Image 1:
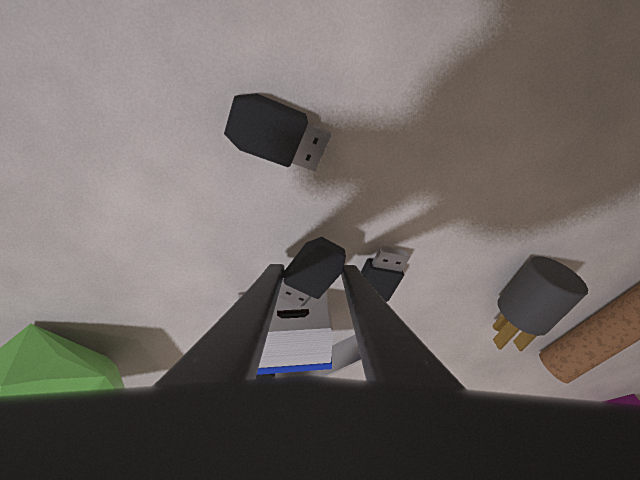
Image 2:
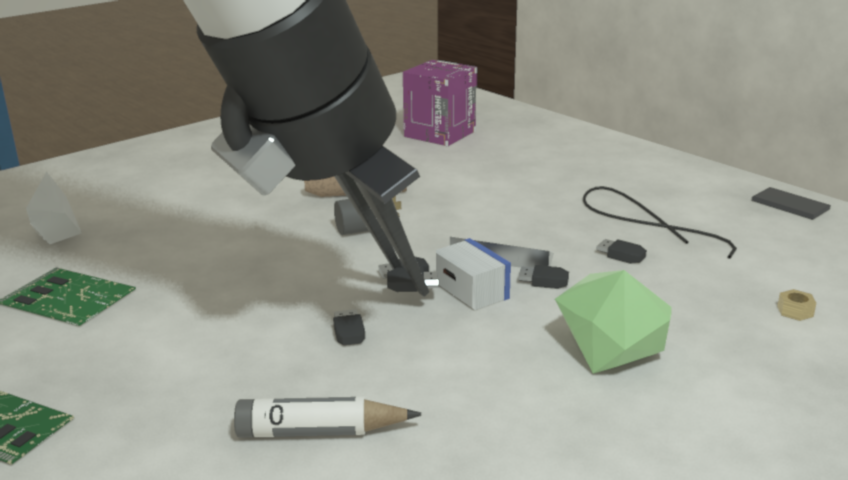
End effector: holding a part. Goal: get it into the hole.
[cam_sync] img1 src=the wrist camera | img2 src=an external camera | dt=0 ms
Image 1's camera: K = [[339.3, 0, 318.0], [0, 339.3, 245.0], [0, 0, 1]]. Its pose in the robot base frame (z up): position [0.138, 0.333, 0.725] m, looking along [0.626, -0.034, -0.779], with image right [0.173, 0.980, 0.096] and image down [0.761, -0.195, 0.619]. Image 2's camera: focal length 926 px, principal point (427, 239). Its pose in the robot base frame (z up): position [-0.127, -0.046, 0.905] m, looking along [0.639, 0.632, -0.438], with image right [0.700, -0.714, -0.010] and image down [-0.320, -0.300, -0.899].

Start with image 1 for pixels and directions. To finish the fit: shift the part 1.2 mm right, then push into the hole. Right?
No. Swing the part's back end 32° left, pivoting on its leading end. Twist it 5° counterclockwise, as seen from its back end. Then make that move, and slide it straight in.
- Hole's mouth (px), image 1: (293, 313)
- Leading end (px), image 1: (289, 298)
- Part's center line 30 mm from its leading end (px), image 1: (330, 250)
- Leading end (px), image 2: (438, 278)
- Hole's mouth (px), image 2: (449, 273)
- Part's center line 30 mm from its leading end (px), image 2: (390, 280)
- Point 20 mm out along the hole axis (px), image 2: (423, 282)
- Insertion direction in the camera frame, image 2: [0.83, -0.25, 0.50]
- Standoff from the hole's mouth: 9.8 mm
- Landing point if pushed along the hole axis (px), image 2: (450, 274)
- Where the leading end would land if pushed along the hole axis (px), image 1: (290, 314)
